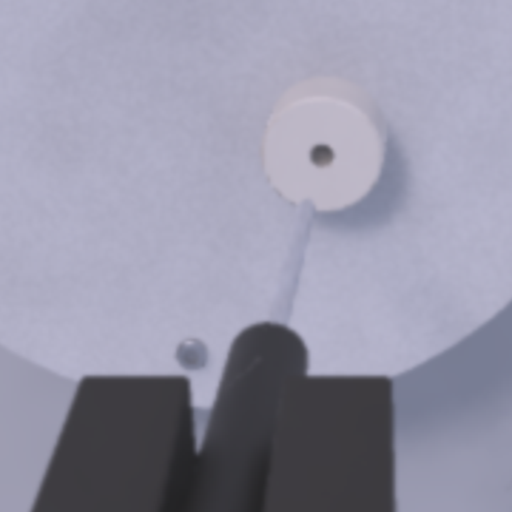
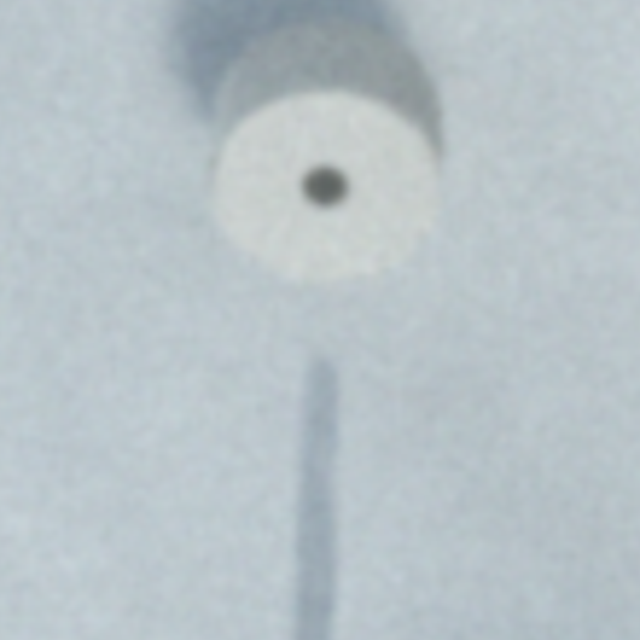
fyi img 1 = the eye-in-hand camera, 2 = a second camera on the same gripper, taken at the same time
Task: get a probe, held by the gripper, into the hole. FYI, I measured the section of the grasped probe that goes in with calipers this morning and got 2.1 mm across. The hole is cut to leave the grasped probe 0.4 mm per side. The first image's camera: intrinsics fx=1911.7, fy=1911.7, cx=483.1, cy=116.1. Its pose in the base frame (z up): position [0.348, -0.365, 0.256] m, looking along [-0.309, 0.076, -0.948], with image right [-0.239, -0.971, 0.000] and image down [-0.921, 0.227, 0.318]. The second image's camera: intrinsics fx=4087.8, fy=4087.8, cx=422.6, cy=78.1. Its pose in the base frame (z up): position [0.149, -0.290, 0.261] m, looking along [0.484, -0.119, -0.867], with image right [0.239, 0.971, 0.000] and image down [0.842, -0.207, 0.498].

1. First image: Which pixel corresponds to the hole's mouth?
x=321, y=156
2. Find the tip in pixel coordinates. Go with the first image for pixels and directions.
x=309, y=198
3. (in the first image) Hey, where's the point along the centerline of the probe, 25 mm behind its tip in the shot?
x=285, y=294
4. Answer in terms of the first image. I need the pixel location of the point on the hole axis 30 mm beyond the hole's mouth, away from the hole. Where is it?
x=298, y=253
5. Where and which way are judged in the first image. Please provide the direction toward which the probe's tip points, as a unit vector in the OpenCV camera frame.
[0.01, -0.34, 0.94]
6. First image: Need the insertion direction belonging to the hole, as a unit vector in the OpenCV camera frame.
[0.00, -0.32, 0.95]
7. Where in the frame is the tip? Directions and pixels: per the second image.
x=320, y=348
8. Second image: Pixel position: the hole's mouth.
x=325, y=187
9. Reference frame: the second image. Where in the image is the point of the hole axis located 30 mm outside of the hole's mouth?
x=314, y=464
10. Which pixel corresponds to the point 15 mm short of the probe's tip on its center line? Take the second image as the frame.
x=316, y=492
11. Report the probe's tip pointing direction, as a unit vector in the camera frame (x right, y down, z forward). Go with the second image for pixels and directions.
[-0.01, -0.48, 0.88]
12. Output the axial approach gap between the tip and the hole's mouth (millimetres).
16.7 mm
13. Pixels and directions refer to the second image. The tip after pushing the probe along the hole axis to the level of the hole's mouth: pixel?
x=326, y=200
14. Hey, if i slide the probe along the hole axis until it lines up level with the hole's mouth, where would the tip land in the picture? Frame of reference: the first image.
x=321, y=148
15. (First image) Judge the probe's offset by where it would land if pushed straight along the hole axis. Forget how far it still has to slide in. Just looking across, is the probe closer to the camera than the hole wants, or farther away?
closer
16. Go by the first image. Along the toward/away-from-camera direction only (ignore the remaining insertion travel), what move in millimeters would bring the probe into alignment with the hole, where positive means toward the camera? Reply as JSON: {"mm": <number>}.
{"mm": -1.0}
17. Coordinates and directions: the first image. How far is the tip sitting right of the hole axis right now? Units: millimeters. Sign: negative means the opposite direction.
-0.3
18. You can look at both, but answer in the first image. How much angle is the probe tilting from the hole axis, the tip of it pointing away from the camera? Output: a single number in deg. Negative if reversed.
-1
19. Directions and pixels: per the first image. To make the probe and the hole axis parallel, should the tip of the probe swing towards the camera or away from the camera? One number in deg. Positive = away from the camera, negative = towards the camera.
1
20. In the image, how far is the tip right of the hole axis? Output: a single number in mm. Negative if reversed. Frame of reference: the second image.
0.1
